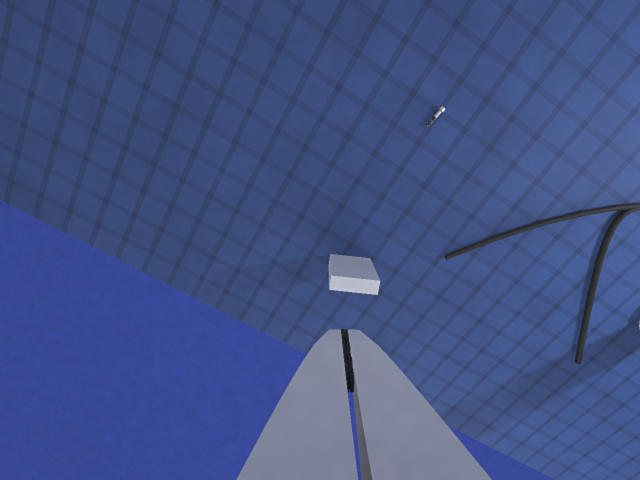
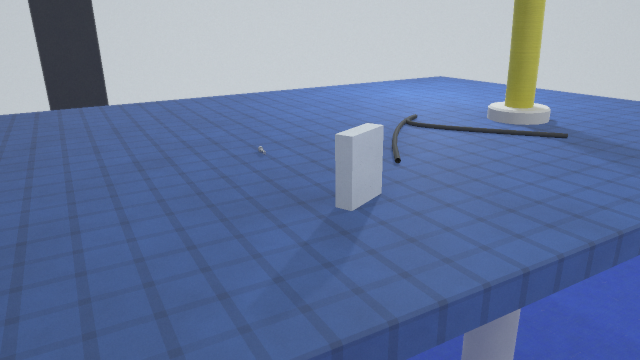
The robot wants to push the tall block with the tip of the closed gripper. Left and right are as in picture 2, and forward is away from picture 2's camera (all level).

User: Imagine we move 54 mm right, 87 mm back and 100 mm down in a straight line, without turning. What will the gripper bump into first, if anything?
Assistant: Nothing
